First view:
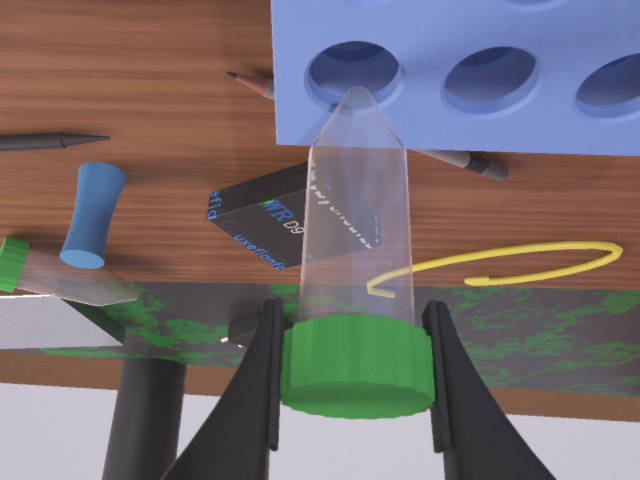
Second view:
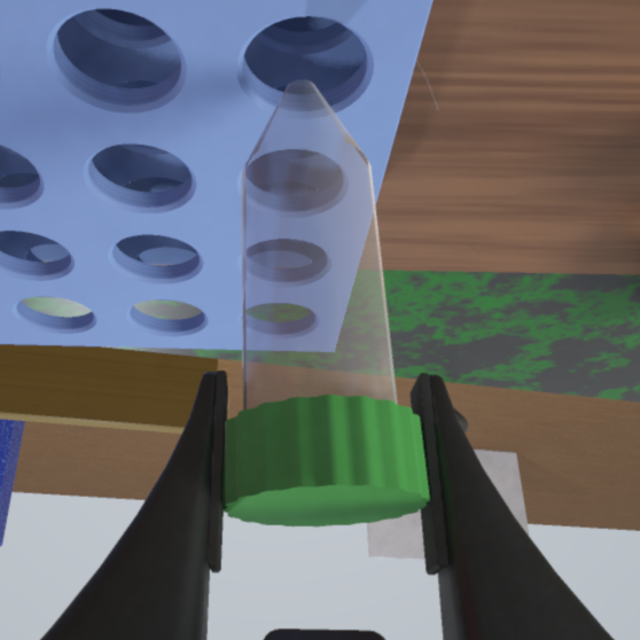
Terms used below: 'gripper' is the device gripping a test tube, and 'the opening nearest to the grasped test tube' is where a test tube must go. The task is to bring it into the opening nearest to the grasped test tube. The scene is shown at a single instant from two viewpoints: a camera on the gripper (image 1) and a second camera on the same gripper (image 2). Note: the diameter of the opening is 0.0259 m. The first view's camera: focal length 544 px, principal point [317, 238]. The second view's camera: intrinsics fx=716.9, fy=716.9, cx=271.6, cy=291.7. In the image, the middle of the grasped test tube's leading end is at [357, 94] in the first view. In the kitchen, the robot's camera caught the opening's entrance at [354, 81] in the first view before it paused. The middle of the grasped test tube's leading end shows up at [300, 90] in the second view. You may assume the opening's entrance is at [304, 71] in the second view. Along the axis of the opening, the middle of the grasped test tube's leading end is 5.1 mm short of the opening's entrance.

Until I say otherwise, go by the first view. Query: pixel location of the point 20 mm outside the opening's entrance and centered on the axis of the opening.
[356, 137]

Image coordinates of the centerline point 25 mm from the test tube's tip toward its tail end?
[357, 167]

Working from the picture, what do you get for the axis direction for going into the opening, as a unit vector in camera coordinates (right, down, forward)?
[0.01, -0.87, 0.48]

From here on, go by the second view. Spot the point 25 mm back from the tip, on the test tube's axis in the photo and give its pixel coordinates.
[306, 191]

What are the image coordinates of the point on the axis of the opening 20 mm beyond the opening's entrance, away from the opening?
[306, 146]

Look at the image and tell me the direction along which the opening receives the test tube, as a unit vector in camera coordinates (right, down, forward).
[0.01, -0.87, 0.48]

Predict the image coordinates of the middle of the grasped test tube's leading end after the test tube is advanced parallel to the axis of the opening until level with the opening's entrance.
[300, 72]

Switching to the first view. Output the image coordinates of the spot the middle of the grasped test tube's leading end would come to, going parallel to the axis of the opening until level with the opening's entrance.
[357, 80]

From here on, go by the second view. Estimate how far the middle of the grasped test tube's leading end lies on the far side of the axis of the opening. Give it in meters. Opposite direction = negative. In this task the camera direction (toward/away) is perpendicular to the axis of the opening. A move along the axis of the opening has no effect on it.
0.0002

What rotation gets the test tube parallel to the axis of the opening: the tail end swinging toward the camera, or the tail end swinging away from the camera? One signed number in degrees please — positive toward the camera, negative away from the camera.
1

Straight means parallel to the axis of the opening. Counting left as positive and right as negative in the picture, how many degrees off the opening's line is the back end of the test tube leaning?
-2°

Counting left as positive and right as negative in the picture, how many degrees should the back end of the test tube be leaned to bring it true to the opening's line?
2°

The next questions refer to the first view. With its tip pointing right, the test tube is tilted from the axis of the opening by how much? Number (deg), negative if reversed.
2

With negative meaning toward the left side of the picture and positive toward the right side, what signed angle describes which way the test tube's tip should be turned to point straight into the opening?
-2°

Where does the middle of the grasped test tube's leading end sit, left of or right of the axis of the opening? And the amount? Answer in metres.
Right, 0.0009 m

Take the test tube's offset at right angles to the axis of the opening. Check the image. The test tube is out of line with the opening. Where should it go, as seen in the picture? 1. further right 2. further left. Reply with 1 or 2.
2
